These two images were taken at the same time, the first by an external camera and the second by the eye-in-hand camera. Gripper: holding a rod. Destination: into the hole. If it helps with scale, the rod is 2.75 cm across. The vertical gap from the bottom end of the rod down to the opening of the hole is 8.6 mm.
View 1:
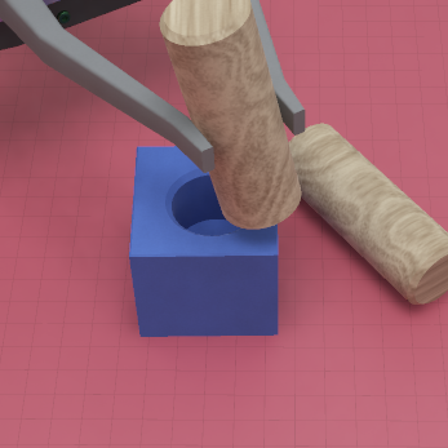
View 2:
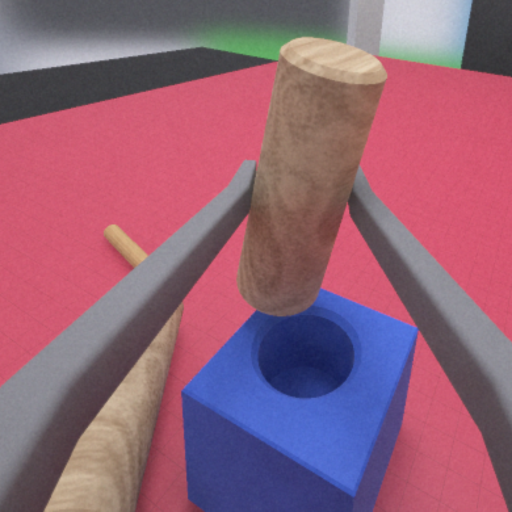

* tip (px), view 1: x=262, y=203
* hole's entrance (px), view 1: x=212, y=200
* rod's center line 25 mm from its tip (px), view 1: x=245, y=149
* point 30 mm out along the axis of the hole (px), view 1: x=209, y=137
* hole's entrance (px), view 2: x=307, y=347
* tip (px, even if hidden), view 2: x=278, y=283
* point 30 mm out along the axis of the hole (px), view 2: x=312, y=263
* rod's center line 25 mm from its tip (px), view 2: x=292, y=225
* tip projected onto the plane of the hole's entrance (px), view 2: x=277, y=304
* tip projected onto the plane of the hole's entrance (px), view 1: x=262, y=220
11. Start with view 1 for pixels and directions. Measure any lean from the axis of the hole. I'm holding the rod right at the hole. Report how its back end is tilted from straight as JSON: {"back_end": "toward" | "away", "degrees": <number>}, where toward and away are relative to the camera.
{"back_end": "away", "degrees": 2}
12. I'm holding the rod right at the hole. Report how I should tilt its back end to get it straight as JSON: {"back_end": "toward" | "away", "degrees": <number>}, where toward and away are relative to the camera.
{"back_end": "toward", "degrees": 2}
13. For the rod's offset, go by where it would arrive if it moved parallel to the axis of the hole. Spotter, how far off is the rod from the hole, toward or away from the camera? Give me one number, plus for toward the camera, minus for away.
+10.1 mm
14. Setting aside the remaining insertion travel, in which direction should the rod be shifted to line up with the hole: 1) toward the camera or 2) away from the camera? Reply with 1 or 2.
2
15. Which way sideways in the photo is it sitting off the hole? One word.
right
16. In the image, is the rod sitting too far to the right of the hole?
Yes
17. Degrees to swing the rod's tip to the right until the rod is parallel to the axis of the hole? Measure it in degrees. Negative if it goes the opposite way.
-12
